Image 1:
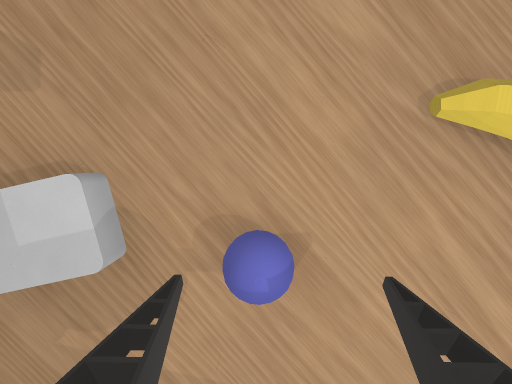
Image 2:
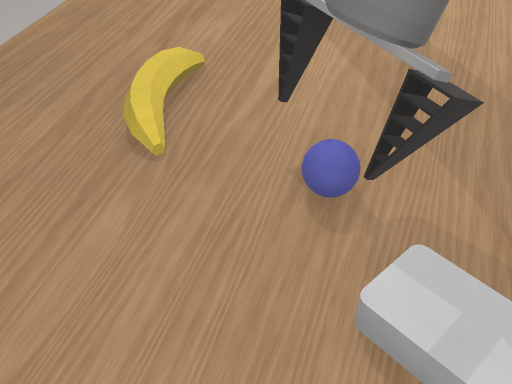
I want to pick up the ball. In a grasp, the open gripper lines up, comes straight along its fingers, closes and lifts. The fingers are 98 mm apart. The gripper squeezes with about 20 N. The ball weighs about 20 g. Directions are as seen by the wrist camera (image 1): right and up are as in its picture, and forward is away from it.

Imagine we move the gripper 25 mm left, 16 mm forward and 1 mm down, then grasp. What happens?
It's held firmly, and lifts cleanly.
